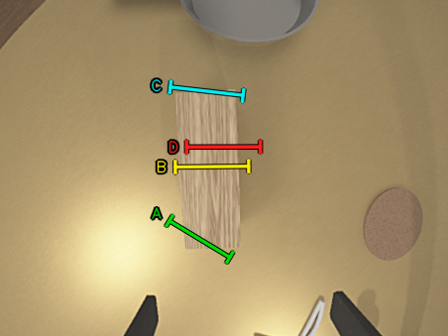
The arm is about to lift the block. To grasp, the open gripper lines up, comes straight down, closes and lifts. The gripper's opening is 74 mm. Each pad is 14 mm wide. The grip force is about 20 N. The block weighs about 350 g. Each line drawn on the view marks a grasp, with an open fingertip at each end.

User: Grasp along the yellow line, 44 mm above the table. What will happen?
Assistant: It's held firmly, and lifts cleanly.
